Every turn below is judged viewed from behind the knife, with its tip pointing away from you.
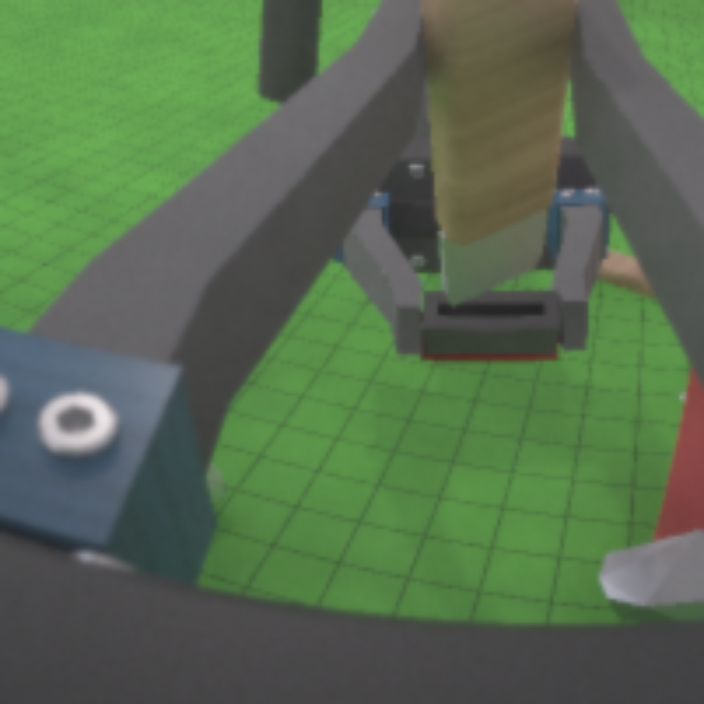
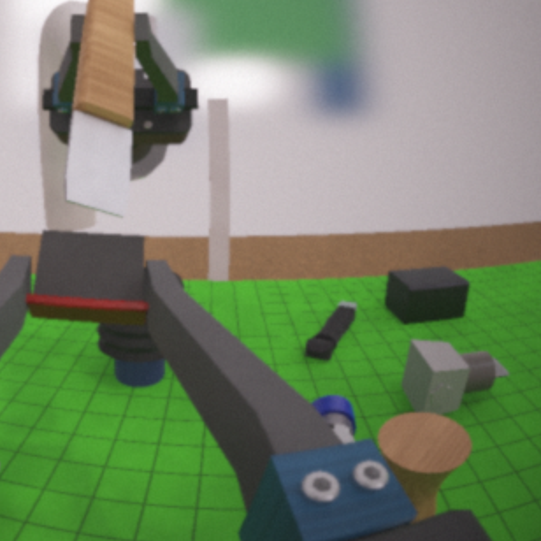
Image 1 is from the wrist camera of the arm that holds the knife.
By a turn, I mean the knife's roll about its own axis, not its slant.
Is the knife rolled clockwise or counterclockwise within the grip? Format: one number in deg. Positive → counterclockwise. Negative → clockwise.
31
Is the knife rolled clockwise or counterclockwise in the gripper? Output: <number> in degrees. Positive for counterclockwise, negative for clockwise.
31
